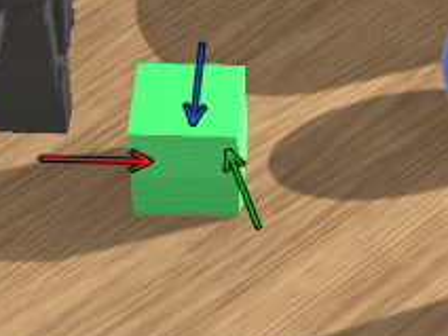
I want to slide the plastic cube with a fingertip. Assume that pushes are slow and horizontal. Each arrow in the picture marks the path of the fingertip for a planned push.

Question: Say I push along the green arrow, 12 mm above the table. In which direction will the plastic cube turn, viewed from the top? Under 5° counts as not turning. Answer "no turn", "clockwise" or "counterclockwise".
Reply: counterclockwise
